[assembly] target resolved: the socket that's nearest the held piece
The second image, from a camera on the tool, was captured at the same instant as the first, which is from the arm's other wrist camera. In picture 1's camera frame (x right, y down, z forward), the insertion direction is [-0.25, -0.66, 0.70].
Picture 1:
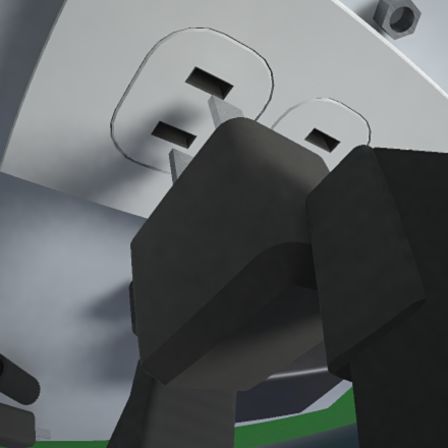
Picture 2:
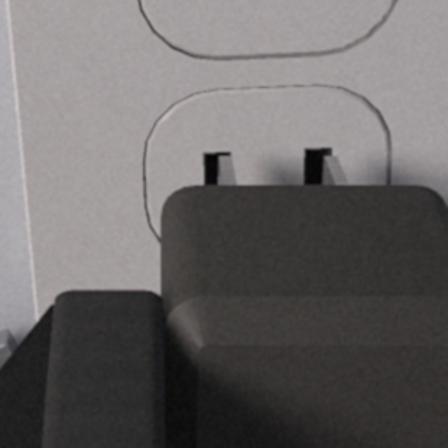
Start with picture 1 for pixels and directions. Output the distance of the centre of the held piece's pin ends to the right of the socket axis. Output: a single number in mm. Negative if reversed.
1
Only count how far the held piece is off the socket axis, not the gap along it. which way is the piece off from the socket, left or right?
right
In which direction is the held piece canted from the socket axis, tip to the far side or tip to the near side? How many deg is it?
far side, 1°
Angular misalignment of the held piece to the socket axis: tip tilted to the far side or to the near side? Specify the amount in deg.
far side, 1°
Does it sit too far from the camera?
Yes.
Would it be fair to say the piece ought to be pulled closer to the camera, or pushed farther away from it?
pulled
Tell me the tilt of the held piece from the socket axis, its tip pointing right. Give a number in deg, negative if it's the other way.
0
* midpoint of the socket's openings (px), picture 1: (191, 110)
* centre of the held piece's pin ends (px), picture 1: (203, 130)
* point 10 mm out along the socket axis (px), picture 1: (198, 143)
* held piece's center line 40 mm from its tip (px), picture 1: (259, 335)
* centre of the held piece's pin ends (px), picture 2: (276, 178)
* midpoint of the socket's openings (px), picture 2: (267, 179)
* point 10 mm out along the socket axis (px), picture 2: (279, 217)
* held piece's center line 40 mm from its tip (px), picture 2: (336, 394)
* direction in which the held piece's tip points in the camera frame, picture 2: [0.00, -0.38, 0.93]
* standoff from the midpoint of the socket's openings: 4 mm
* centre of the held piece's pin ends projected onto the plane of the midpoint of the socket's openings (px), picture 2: (271, 162)
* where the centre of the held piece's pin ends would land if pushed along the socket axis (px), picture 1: (200, 116)
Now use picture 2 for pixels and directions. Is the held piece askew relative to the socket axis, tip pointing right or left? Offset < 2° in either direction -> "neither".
neither
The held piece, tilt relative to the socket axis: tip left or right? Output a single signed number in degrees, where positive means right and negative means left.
1
